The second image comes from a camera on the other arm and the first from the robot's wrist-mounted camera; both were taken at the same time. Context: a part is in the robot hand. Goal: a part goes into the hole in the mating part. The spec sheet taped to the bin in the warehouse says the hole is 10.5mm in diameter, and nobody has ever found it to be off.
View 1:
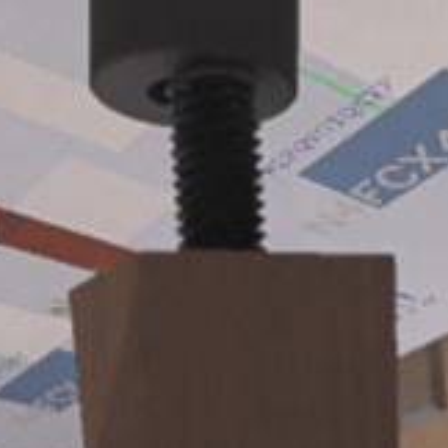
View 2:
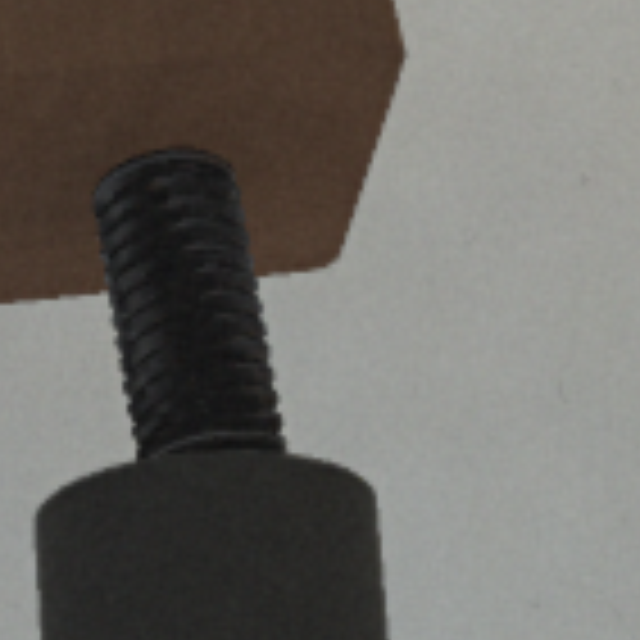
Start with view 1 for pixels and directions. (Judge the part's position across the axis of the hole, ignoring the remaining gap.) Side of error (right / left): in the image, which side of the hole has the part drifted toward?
Right
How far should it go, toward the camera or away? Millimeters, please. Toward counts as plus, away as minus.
-5.7 mm
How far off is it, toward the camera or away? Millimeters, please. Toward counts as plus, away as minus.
+5.7 mm
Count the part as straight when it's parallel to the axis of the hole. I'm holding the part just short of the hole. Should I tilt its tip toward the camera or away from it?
Away from the camera.
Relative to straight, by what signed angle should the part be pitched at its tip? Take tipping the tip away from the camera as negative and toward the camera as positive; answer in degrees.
-4°
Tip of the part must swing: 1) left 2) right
2
